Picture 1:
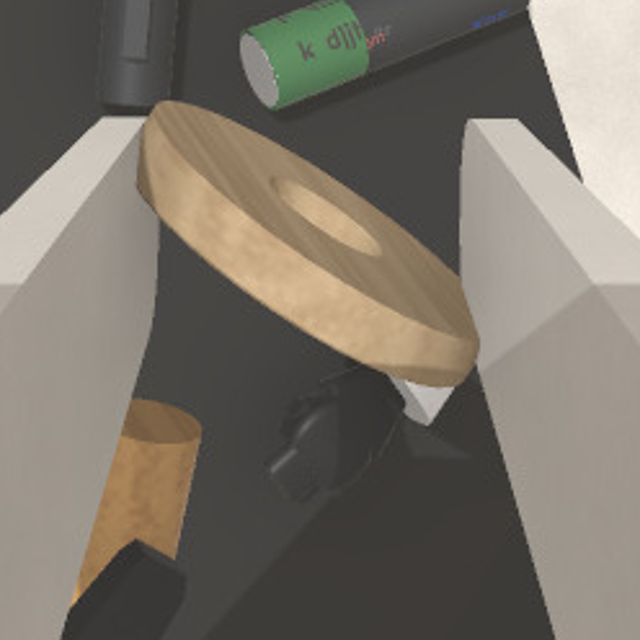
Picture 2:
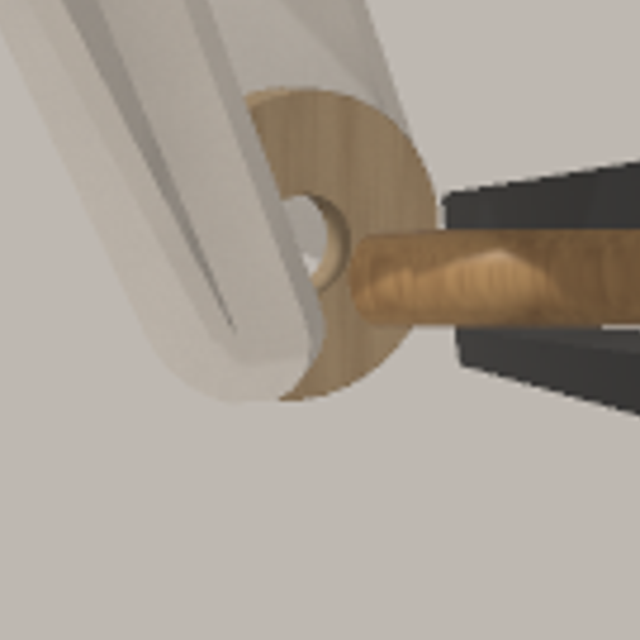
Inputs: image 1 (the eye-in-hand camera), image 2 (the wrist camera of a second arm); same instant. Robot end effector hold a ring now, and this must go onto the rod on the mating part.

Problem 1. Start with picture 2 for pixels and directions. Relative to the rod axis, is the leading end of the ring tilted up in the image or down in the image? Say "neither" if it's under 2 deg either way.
Down
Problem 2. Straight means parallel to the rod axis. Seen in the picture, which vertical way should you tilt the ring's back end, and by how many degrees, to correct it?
Down, 10°
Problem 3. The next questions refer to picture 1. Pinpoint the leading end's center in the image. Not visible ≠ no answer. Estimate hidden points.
[294, 262]
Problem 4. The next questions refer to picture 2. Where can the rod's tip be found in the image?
[379, 279]
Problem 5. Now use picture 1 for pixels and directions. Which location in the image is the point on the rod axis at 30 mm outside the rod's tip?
[215, 96]
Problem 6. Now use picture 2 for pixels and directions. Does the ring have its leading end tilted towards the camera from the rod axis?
Yes
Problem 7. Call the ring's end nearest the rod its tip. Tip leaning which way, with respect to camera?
Toward the camera.
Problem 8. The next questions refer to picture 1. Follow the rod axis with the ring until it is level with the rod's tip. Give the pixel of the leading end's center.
[256, 439]
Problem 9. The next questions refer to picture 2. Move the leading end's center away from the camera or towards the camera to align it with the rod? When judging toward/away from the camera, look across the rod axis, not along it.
Towards
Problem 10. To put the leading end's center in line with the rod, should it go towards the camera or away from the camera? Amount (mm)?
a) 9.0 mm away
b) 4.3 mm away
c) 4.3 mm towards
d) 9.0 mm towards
d
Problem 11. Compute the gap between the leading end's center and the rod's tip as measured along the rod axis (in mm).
16.8
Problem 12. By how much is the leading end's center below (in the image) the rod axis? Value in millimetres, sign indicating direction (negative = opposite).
-3.9
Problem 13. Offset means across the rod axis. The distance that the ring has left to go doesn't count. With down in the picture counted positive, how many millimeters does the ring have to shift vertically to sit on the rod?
3.9 mm
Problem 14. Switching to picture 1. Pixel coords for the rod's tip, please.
[148, 420]
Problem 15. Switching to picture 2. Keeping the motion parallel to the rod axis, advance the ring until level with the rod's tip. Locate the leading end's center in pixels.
[432, 239]
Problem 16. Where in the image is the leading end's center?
[304, 246]
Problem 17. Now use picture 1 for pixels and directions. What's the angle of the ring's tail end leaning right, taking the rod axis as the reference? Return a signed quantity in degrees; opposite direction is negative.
21
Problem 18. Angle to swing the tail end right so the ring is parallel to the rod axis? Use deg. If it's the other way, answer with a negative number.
-21
